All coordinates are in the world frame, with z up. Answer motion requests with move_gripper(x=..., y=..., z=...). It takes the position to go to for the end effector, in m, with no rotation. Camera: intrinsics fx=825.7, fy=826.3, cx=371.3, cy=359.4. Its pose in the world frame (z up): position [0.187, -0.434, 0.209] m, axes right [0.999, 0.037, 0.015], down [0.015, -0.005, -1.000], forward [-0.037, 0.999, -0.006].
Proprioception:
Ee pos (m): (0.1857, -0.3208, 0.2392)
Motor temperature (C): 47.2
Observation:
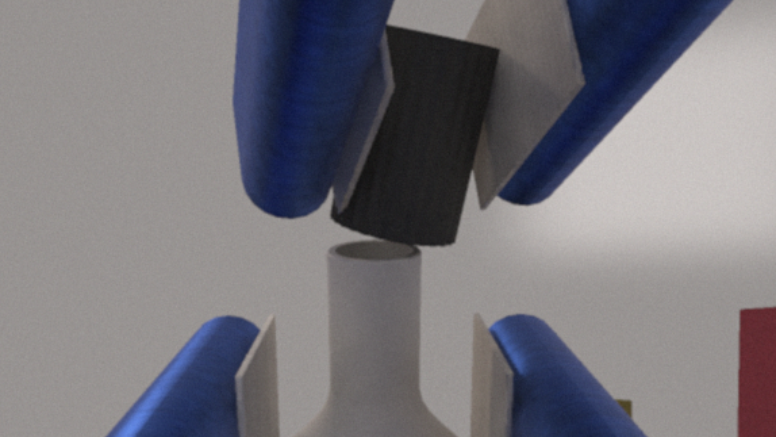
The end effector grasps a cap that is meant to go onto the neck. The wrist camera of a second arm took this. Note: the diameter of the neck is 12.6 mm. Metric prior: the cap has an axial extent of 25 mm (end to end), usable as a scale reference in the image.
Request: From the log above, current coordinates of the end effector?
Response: (0.1857, -0.3208, 0.2392)
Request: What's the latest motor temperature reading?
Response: 47.2 C
